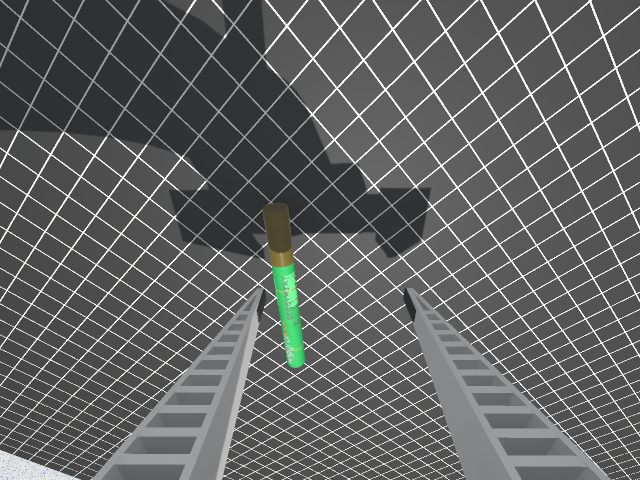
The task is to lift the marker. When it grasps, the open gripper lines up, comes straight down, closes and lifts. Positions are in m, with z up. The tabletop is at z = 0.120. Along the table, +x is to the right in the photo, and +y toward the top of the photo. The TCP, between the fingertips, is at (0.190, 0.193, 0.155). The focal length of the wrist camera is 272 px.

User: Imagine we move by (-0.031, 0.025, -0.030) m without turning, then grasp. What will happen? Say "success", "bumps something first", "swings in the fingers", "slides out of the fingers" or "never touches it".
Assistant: success

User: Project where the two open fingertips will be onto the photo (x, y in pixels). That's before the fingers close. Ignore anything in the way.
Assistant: (225, 236) and (351, 235)

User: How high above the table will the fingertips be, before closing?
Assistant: 0.006 m

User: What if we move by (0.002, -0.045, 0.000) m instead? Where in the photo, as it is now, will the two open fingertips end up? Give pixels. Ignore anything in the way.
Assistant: (274, 345) and (397, 345)

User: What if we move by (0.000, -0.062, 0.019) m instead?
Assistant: (269, 387) and (398, 387)

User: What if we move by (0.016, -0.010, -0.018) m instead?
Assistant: (295, 289) and (418, 288)

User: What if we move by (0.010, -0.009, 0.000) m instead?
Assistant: (283, 305) and (418, 305)
